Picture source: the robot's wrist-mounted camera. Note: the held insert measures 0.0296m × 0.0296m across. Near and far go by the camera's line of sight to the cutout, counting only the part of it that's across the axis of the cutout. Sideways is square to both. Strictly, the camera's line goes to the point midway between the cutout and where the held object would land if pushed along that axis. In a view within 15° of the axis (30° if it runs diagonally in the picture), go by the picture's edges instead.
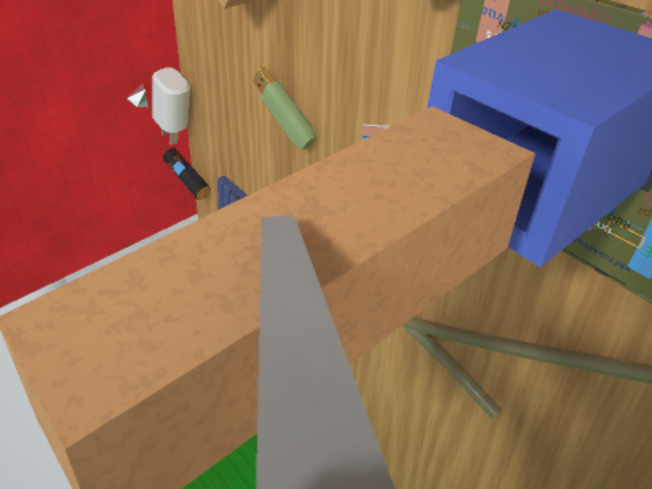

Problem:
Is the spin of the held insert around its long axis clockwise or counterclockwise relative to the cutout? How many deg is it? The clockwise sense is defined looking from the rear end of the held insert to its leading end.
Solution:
1 degree counterclockwise
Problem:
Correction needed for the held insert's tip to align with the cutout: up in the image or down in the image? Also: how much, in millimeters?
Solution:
0.5 mm up
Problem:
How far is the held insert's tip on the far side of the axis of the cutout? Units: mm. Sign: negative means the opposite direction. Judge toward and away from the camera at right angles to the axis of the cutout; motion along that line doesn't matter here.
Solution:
-0.8
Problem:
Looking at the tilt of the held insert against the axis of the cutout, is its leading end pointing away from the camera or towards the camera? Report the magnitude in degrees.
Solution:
0 degrees
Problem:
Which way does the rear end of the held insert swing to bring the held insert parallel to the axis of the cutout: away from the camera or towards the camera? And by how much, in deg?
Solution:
0 degrees
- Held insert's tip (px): (469, 176)
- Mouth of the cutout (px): (487, 163)
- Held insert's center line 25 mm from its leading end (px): (406, 214)
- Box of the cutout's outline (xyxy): [433, 92, 556, 234]
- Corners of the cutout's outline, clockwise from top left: (452, 92), (556, 140), (523, 234), (433, 181)
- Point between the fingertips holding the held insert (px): (278, 284)
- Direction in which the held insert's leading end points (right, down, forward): [0.79, -0.37, 0.49]
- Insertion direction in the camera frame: [0.79, -0.37, 0.49]
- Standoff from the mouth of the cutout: 9.5 mm
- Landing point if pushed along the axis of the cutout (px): (491, 163)
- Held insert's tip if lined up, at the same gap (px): (466, 176)
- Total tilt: 0 degrees
